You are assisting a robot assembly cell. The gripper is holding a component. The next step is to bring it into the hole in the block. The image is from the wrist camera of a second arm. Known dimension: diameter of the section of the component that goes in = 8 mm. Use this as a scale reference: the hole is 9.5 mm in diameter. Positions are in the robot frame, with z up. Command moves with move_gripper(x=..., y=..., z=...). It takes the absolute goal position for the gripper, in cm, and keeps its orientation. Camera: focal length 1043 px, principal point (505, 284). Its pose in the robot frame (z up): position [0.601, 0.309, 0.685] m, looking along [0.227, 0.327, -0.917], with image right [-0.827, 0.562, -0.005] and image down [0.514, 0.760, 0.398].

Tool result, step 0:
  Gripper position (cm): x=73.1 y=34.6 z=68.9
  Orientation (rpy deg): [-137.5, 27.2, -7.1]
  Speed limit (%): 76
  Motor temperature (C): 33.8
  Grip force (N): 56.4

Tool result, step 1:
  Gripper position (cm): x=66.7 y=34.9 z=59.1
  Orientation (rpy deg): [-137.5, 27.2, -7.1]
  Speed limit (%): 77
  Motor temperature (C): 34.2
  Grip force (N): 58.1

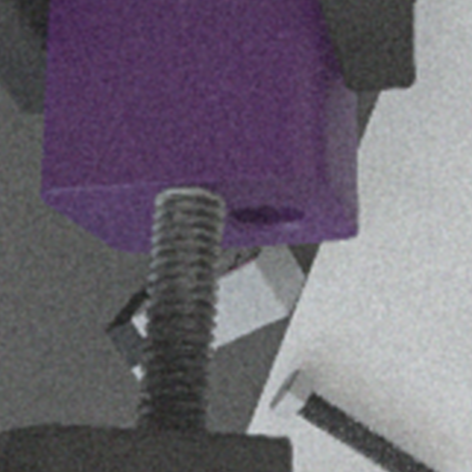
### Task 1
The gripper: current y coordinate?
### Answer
34.9
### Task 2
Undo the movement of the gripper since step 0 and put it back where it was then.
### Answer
move_gripper(x=73.1, y=34.6, z=68.9)
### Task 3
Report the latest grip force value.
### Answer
58.1 N
